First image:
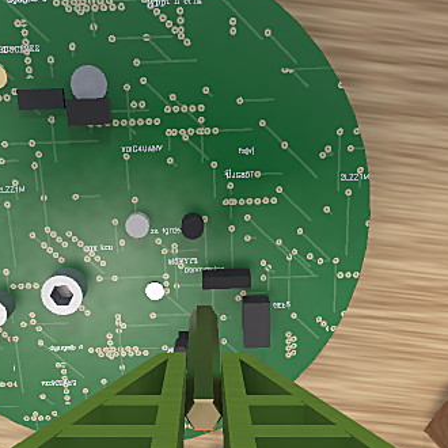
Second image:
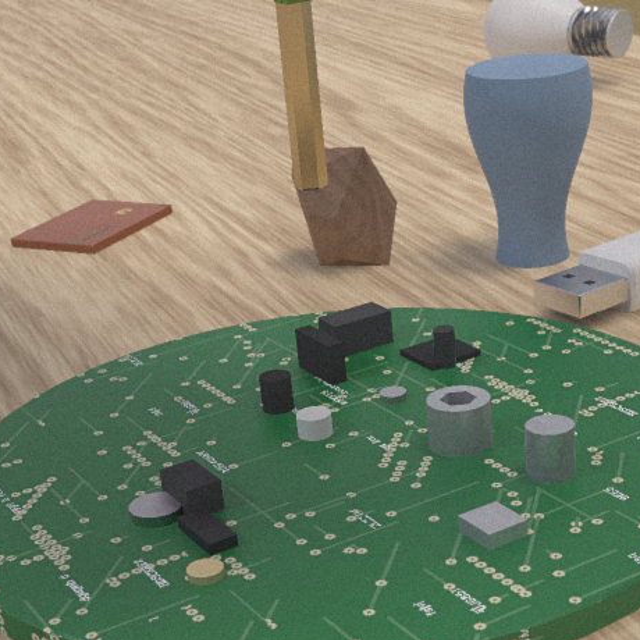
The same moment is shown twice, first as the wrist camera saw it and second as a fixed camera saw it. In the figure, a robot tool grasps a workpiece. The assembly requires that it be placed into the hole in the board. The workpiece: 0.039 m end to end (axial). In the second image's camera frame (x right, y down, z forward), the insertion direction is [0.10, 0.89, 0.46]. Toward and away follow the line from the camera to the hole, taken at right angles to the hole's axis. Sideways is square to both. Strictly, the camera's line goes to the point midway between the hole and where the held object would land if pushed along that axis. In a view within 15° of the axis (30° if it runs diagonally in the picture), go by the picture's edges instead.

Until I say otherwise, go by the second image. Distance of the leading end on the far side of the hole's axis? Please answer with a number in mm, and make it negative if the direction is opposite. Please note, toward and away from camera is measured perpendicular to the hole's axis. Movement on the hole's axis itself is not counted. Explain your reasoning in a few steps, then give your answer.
The second image: leading end at (311, 186), hole at (458, 398)
The first image: leading end at (203, 316), hole at (61, 295)
Let g be the gap along the axis, d the offset away from the second image's camera, and s the offset to the right in the second image
s ≈ -19.1 mm
In the second image it looks 33.4 mm out along the axis: 0.92 g + 0.4 d + 0.02 s = 33.4
In the first image it looks 23.4 mm across the axis (right is positive): 0.99 d + 0.12 s = 23.4
Solving: g = 25.4 mm, d = 26.0 mm
Answer: +26.0

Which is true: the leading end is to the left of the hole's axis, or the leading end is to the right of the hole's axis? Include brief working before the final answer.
Leading end at (311, 186), hole at (458, 398)
Gap along the axis ≈ 25.6 mm
Pushed straight in, it lands at (327, 343)
Its miss has a component of 126.0 px to the left
Scale that way ≈ 6.61 px/mm
Offset = 126.0 / 6.61 = 19.1 mm
Answer: left
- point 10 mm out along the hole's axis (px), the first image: (51, 309)
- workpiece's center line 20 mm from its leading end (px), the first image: (203, 358)
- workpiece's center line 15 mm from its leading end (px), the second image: (301, 86)
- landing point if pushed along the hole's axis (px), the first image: (203, 277)

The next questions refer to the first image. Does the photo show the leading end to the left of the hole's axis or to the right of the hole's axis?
right

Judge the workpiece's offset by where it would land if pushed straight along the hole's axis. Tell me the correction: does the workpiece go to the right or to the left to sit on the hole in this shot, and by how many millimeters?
To the left, 28.4 millimeters
